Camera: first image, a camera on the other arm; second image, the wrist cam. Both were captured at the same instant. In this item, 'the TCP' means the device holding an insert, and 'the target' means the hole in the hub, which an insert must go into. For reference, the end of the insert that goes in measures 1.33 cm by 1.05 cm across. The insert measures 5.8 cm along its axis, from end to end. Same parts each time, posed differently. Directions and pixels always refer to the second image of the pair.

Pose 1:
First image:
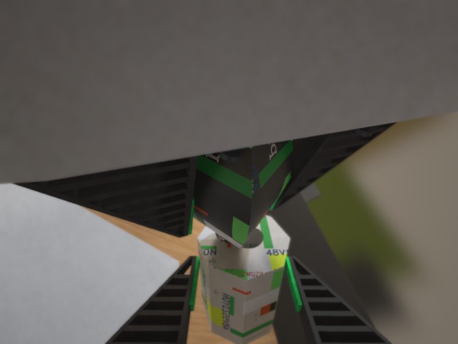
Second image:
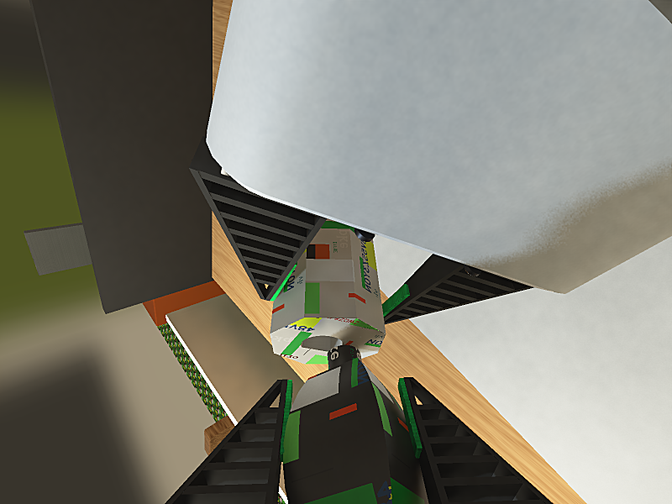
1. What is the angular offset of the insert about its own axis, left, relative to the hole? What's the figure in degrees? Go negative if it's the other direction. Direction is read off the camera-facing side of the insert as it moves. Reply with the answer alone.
-35
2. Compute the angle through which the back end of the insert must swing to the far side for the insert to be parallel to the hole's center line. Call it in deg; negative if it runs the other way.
13
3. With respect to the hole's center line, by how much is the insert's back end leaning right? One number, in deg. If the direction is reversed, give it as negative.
4
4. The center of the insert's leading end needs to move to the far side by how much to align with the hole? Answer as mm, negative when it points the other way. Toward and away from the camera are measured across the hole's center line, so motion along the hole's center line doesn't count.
-4.1
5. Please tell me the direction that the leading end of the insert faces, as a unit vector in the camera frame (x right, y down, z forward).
[-0.10, -0.61, 0.79]

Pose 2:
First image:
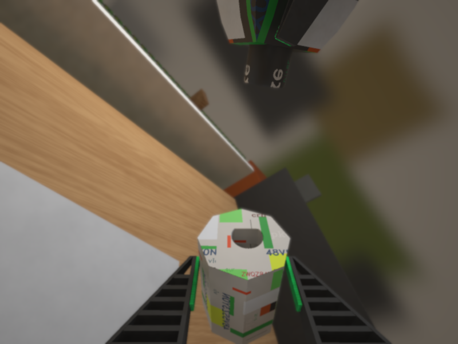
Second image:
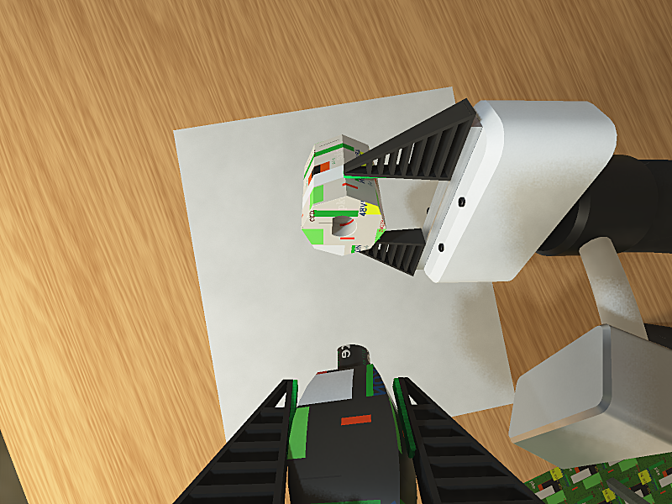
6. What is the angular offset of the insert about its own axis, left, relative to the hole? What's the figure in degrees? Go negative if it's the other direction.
20
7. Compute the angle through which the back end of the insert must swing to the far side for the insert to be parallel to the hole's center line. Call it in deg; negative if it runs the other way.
6
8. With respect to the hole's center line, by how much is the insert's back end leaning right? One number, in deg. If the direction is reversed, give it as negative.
-1
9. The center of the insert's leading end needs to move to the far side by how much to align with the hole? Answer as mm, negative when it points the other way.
1.7
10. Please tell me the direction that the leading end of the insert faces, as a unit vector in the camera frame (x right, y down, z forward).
[0.00, -0.70, 0.71]

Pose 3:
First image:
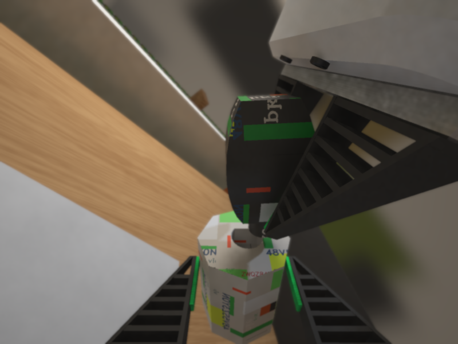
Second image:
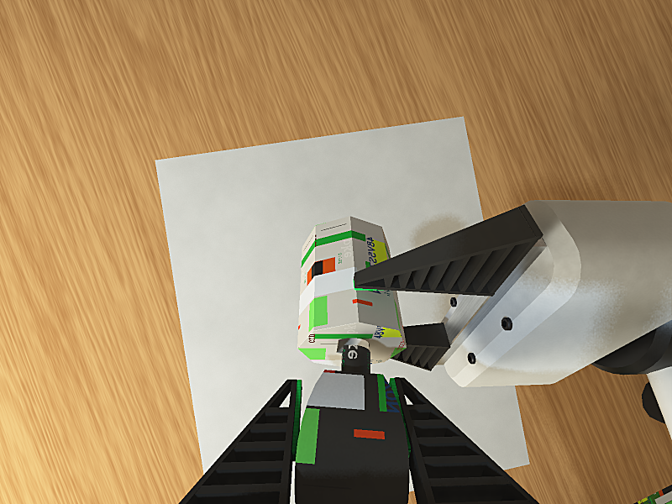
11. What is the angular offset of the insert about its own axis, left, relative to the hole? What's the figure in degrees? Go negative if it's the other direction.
1
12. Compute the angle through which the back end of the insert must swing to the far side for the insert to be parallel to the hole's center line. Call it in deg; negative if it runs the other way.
-2
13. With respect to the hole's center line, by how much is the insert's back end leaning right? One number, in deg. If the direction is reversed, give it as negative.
-6
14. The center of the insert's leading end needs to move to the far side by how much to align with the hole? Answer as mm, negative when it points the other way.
6.8
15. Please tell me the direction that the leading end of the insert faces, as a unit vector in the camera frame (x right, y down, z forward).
[0.07, -0.81, 0.59]

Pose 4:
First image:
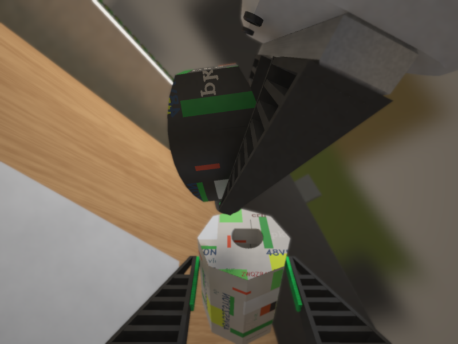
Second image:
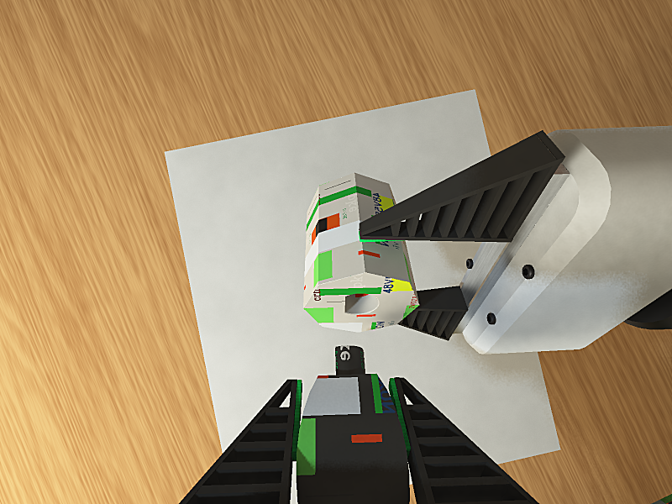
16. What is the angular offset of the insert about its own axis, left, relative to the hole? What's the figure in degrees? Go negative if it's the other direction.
1
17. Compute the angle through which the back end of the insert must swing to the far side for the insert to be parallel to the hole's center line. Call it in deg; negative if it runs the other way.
-8
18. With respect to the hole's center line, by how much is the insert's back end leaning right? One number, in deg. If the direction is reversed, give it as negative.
0
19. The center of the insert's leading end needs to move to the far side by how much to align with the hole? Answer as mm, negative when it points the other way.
-8.3
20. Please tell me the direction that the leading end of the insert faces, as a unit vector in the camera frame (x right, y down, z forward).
[-0.03, -0.86, 0.51]

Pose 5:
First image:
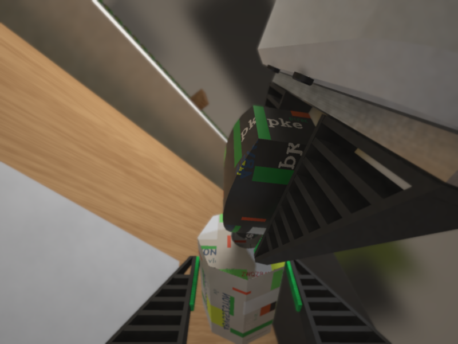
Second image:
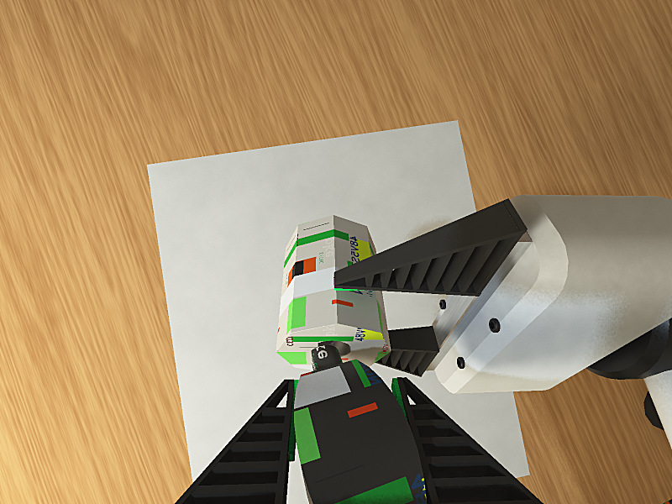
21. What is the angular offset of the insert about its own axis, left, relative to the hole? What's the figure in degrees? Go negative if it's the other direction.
1
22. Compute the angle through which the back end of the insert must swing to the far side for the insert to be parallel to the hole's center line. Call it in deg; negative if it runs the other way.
8
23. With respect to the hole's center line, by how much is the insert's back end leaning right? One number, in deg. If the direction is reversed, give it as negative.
15
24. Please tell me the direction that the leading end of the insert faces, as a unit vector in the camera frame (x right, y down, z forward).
[-0.30, -0.64, 0.71]

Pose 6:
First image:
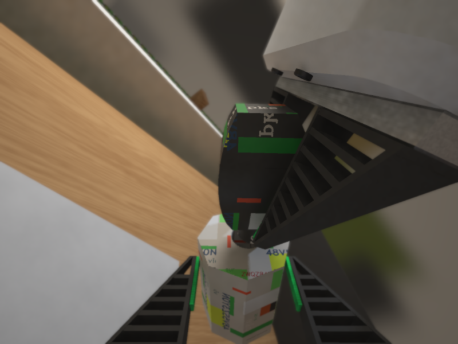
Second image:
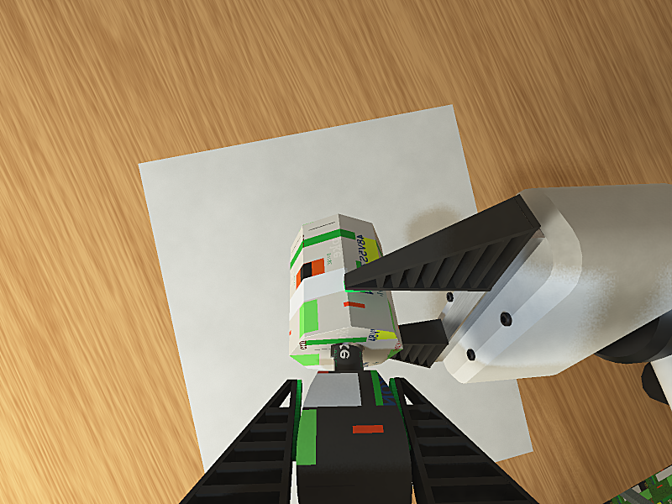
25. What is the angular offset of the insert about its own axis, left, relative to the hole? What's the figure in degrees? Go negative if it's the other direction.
0
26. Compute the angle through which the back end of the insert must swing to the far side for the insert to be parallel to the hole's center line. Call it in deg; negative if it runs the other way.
1
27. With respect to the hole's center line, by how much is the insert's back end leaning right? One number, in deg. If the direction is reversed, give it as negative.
-3
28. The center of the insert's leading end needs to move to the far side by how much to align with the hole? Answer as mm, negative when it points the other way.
2.1
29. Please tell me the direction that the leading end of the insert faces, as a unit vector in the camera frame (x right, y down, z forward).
[-0.03, -0.78, 0.63]
